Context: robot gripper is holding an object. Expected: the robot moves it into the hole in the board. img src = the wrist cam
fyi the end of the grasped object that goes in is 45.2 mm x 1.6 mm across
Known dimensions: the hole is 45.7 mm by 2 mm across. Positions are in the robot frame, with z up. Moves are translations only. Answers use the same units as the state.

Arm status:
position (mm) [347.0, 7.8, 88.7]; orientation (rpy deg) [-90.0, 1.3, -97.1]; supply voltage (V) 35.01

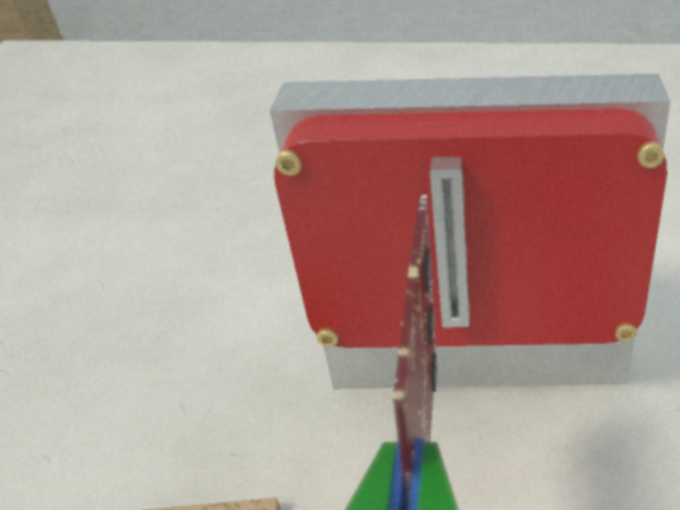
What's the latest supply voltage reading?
35.01 V
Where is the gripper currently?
[347.0, 7.8, 88.7]
